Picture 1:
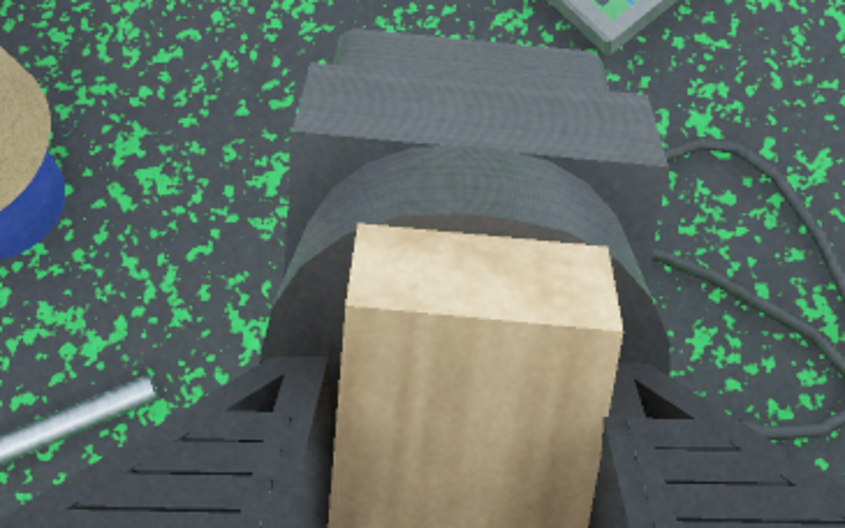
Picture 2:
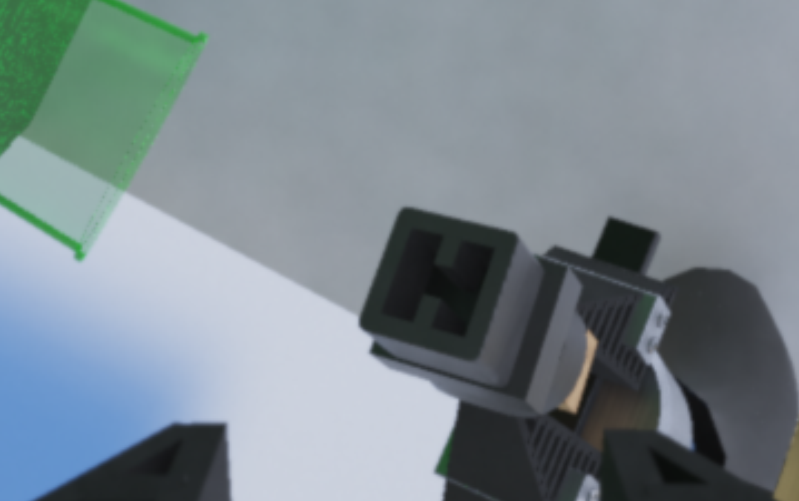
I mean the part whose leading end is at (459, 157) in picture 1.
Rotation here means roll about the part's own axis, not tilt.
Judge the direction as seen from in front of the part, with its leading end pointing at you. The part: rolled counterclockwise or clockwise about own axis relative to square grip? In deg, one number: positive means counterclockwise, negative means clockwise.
5
